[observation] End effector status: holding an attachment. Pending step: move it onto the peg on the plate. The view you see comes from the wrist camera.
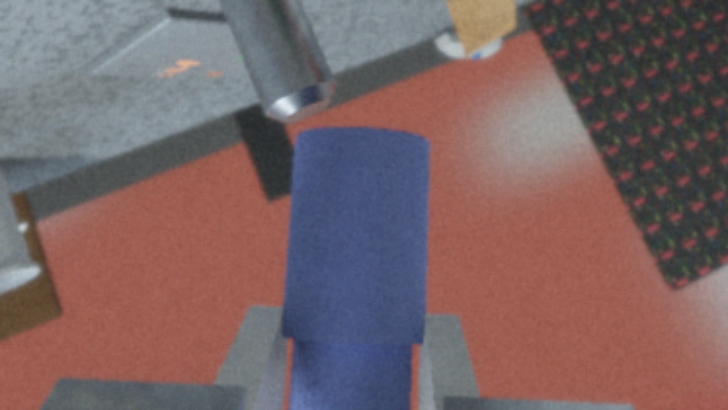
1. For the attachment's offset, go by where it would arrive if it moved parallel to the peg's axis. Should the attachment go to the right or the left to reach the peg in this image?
The left

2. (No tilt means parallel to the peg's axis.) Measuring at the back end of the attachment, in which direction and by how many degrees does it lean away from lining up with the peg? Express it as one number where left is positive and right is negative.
+26°

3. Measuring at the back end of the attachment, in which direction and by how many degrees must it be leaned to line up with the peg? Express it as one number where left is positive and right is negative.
-26°

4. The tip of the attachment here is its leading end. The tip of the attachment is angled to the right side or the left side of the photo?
It is angled to the right side.
